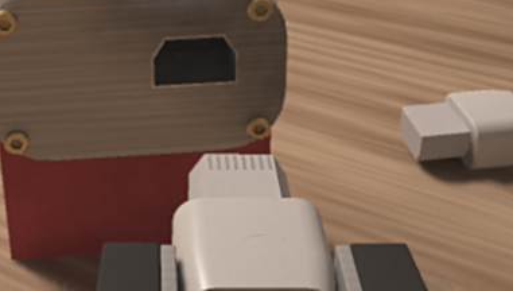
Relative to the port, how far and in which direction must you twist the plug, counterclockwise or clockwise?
Twist it 2° counterclockwise.

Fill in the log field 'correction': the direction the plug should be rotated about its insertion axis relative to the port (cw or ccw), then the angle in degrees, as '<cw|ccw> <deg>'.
ccw 2

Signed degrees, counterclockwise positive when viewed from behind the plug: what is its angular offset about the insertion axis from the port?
-2

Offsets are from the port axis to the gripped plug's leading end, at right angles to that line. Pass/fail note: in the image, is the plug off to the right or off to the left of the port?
Off to the right

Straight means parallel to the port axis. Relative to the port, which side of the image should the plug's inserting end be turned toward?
Left

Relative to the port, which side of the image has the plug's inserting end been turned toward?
Right
